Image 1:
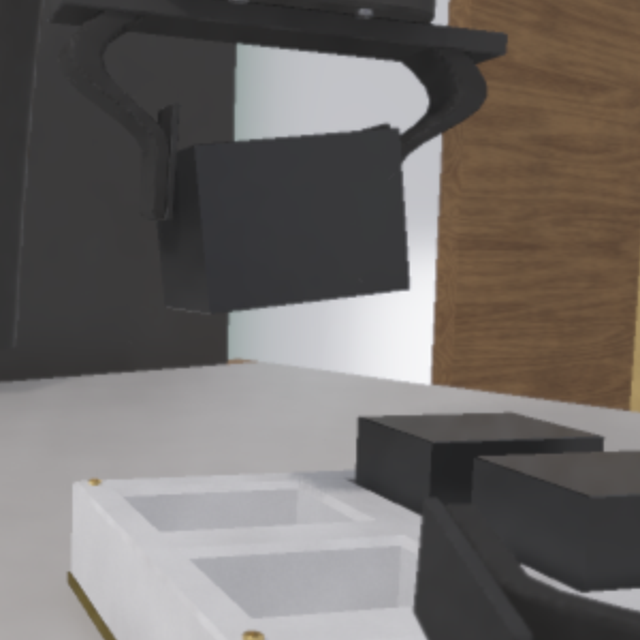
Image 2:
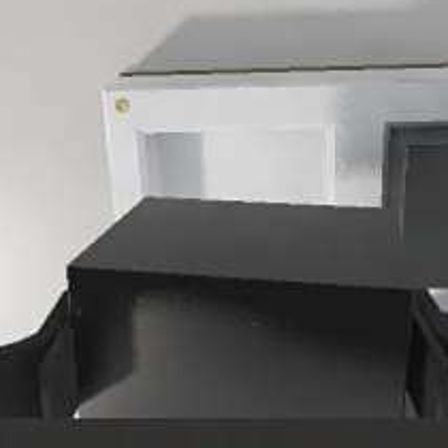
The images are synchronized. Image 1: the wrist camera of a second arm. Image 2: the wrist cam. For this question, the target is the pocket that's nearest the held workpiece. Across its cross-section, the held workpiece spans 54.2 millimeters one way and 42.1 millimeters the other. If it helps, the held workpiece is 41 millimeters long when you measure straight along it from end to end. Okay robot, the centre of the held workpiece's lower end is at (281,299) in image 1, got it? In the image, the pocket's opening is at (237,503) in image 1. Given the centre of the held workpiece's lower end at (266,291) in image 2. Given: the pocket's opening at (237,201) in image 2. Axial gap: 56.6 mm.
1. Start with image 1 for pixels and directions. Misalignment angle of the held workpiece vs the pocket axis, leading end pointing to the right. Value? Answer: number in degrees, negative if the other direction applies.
+7
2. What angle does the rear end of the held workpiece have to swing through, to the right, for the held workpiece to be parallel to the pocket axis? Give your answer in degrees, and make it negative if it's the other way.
+7
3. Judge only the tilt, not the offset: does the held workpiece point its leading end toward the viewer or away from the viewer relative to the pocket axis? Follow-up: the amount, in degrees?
Away, 1°
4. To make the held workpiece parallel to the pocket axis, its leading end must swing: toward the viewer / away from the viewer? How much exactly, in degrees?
Toward, 1°
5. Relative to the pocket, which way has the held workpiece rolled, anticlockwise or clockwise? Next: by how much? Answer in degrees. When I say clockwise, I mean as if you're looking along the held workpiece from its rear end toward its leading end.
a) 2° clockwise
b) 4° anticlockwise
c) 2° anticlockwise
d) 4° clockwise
a
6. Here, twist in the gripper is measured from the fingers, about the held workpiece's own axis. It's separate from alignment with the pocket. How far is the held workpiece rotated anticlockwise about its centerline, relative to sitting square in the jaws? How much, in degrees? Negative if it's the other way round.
0
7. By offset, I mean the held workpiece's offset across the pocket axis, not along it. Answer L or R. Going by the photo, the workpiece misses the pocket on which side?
R
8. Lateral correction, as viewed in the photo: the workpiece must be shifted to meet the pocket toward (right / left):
Left
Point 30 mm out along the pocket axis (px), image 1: (241,396)
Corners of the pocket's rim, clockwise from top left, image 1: (121,489), (297,482), (365,518), (165,529)
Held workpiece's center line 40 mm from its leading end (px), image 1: (268,149)
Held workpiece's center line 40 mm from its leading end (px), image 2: (234,393)
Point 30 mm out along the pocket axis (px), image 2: (231,236)
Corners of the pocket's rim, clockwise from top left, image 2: (143,134), (328,130), (327,264), (154,266)
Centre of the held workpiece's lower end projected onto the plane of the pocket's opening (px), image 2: (269,210)
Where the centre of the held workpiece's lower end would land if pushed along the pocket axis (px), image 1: (274,504)
